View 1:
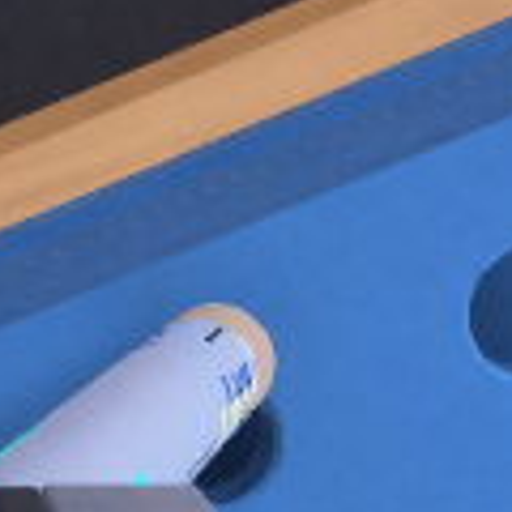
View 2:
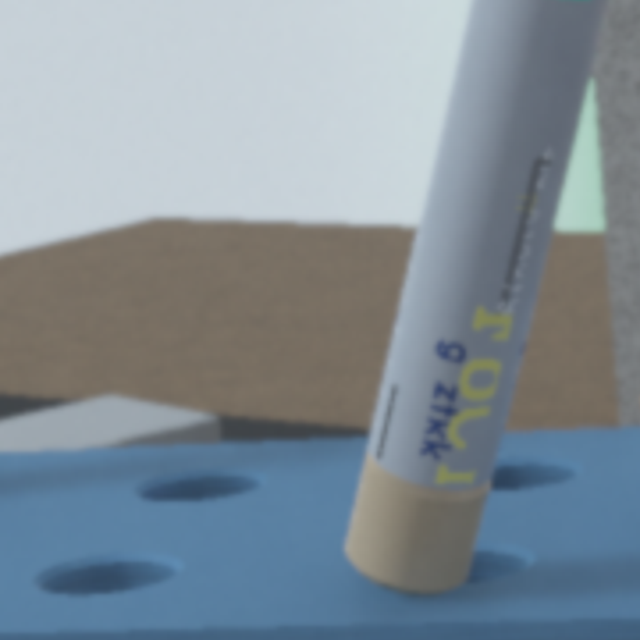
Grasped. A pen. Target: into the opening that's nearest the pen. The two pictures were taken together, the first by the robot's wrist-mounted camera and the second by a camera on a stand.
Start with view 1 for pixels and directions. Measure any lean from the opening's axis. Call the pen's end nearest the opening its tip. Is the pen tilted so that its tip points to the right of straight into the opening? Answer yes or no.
yes
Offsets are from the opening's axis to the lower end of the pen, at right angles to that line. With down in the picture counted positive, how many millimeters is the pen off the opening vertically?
-8.1 mm
